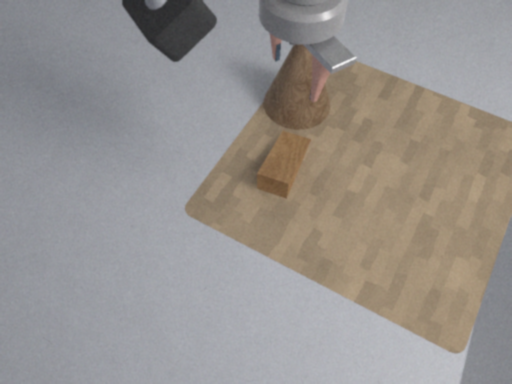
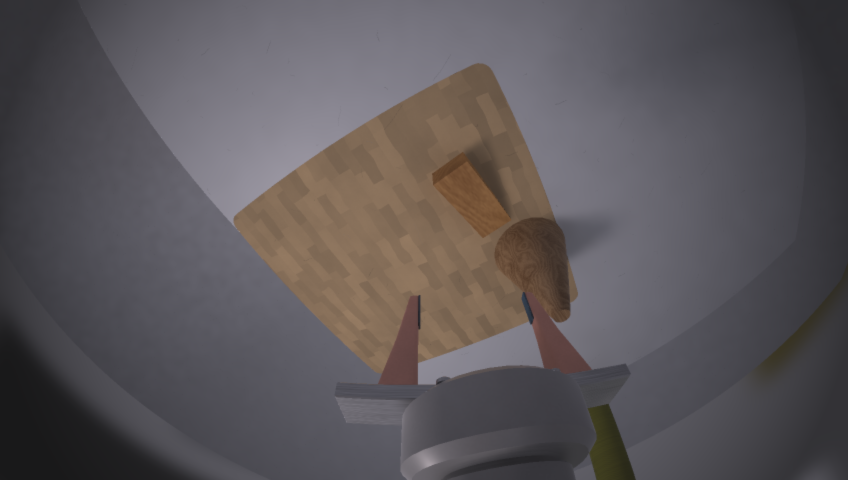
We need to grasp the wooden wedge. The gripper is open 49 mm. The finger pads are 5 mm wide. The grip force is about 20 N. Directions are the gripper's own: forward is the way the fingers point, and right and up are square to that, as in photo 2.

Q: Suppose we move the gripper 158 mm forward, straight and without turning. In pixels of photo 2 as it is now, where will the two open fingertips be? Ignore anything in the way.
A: (420, 178) and (475, 178)

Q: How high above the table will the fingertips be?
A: 4 mm

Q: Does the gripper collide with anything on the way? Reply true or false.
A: true
